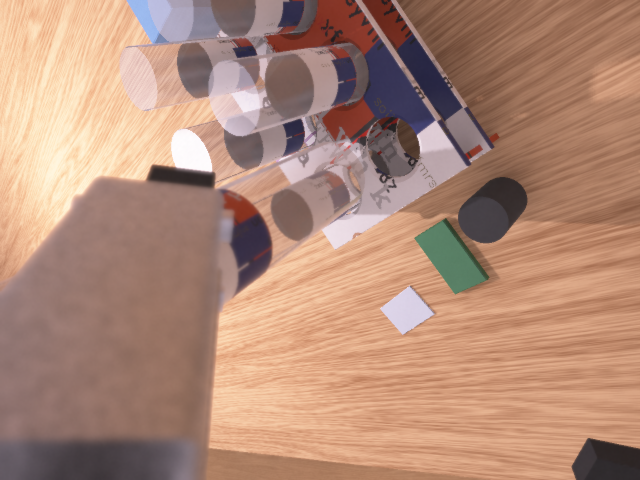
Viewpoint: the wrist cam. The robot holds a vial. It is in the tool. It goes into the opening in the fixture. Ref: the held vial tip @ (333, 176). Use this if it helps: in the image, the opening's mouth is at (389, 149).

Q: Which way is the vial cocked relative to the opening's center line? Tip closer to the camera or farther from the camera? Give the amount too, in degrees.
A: farther, 9°
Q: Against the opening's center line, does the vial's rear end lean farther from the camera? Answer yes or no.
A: no
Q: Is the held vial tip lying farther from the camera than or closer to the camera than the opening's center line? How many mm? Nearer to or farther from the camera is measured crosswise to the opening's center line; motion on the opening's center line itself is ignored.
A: closer, 4.5 mm
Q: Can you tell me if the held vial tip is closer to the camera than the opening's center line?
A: yes
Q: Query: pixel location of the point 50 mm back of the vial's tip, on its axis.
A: (253, 223)
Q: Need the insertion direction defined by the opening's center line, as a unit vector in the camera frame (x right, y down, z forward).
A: [0.60, -0.39, 0.69]
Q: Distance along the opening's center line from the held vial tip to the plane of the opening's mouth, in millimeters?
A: 48.6 mm
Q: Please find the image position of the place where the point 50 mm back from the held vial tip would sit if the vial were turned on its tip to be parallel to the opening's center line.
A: (233, 226)
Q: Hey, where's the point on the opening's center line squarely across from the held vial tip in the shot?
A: (325, 181)
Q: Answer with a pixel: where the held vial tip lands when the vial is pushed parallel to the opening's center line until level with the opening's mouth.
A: (396, 144)
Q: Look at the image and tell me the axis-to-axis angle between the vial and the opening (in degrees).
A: 9°
